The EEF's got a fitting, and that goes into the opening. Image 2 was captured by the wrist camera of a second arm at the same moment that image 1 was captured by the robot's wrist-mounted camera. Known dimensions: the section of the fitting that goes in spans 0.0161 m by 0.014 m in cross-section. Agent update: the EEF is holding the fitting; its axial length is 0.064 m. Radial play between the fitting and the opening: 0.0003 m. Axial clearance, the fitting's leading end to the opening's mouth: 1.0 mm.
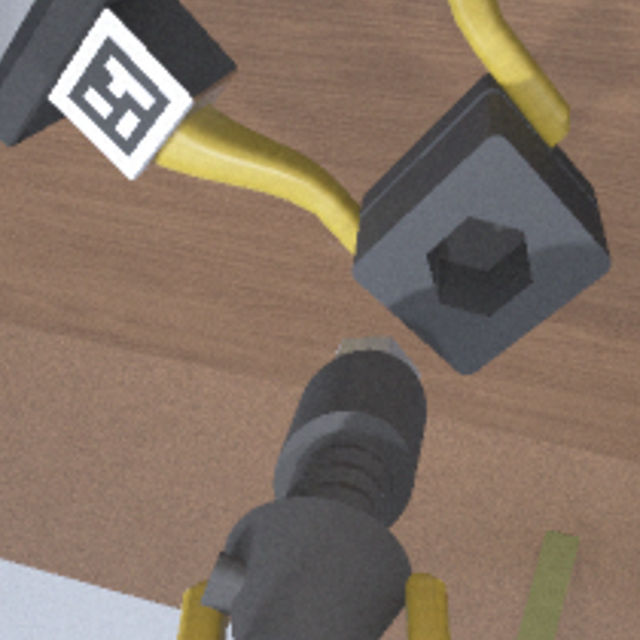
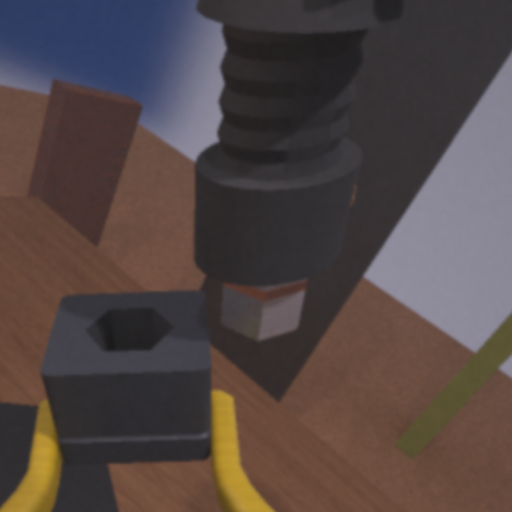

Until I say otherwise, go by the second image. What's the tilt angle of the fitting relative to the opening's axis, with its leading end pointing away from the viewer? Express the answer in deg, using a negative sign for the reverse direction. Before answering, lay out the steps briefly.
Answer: If it were straight, the fitting would be seen about 58° from end-on
It's seen about 52° from end-on
Its rear end leans 58 - 52 = 6° toward the viewer, so its leading end points away from the viewer
=> 6

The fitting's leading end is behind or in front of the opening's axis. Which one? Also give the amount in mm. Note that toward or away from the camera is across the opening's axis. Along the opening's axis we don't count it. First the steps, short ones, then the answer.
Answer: The second image: leading end at (258, 314), opening at (129, 328)
The first image: leading end at (373, 372), opening at (479, 268)
Let g be the gap along the axis, d the offset away from the second image's camera, and s the offset to the right in the second image
s ≈ 24.5 mm
In the second image it looks 0.2 mm out along the axis: 0.84 g + 0.54 d - 0.08 s = 0.2
In the first image it looks -18.3 mm across the axis (right is positive): 0.6 d - 0.8 s = -18.3
Solving: g = 1.2 mm, d = 2.2 mm
=> Behind, 2.2 mm

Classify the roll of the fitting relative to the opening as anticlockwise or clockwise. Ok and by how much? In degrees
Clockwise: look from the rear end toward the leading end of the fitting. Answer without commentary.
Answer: Anticlockwise, 23°

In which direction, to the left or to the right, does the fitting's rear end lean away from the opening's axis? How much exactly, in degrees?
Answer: Right, 2°
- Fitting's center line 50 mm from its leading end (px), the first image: (313, 584)
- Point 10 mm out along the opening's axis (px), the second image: (124, 280)
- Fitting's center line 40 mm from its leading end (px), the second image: (289, 77)
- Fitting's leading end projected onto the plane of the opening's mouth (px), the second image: (258, 319)
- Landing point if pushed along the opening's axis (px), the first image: (374, 369)

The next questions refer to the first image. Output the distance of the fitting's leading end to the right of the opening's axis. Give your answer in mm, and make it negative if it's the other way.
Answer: -16.2
